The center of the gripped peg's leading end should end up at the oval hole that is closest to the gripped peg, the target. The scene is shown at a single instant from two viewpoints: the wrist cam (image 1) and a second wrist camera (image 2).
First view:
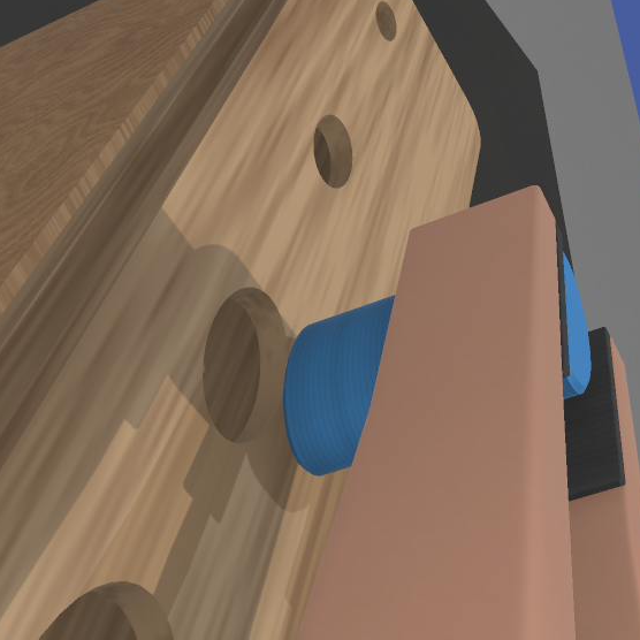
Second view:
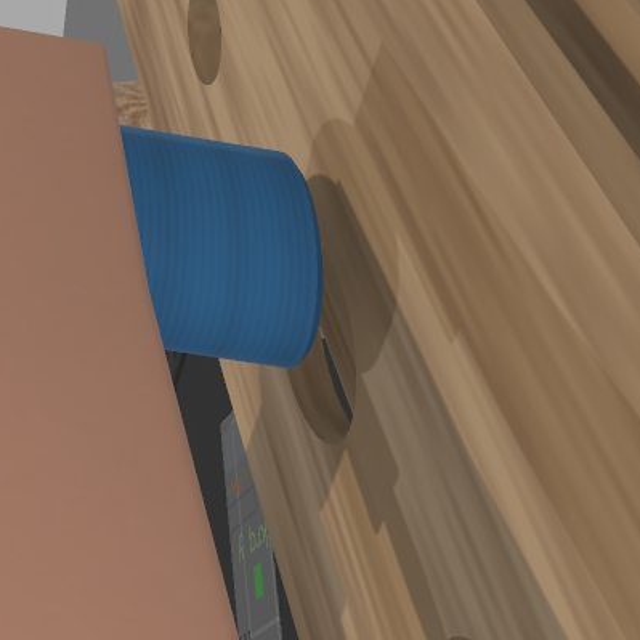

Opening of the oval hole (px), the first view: (247, 361)
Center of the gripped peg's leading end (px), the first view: (313, 397)
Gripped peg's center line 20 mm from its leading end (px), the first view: (476, 343)
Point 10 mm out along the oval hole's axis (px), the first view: (325, 335)
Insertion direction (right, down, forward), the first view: [-0.90, 0.33, 0.28]
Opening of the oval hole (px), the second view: (313, 329)
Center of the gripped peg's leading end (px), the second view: (289, 256)
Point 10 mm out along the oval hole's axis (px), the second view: (194, 321)
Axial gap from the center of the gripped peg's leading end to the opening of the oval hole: 4.0 mm
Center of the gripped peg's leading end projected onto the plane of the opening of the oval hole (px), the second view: (337, 260)
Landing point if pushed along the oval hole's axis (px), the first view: (283, 407)

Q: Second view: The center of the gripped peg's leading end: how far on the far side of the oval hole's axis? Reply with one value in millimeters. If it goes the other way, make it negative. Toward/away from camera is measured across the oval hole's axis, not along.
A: -4.8

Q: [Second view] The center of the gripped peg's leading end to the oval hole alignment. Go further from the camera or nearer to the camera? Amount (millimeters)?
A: 4.8 mm further

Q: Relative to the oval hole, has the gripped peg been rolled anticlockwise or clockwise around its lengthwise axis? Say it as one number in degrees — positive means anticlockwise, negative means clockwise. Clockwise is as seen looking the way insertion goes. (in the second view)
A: 0

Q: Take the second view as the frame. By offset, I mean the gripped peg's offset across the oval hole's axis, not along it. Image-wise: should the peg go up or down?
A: Down

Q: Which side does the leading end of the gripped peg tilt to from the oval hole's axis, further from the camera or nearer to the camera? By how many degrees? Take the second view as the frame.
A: 1 deg nearer

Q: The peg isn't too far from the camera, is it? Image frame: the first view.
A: Yes, it is.

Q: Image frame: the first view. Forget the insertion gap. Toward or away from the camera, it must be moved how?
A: Toward the camera

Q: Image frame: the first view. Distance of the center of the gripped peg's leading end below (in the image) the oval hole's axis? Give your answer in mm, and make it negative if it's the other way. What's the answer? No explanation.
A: +6.1

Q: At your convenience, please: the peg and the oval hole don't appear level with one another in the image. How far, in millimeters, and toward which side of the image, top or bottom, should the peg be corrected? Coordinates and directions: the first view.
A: Toward the top, 6.1 mm
